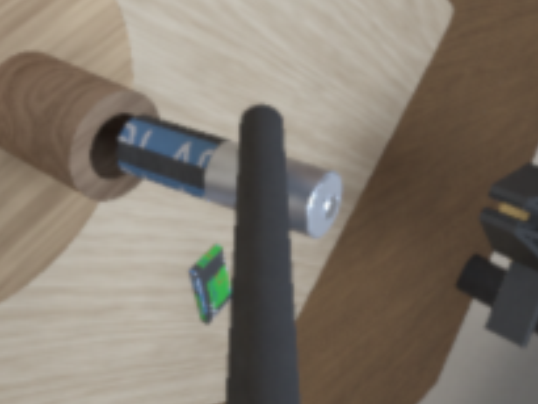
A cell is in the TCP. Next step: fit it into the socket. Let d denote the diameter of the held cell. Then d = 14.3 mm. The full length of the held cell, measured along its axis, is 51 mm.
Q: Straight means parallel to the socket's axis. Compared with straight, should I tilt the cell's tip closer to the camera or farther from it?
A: Farther from the camera.
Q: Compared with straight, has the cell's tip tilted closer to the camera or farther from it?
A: Closer to the camera.
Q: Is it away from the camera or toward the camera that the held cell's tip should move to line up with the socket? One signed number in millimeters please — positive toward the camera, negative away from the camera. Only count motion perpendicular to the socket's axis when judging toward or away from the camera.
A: +1.6
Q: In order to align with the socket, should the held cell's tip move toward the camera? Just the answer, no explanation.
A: Yes
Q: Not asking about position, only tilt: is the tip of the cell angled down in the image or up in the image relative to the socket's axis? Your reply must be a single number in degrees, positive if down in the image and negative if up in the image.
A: +6
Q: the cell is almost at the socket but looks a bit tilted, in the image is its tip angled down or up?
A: its tip is angled down.
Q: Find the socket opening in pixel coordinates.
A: x=118, y=146
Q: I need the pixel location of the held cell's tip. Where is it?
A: x=137, y=143
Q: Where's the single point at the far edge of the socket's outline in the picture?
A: x=139, y=157
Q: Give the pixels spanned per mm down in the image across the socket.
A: 4.3
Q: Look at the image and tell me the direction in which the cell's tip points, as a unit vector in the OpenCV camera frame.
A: [-0.84, -0.24, 0.49]
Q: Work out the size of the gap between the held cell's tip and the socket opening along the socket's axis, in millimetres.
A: 3.5
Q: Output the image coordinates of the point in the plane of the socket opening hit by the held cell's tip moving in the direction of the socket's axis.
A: x=127, y=139
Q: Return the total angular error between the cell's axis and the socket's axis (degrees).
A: 8
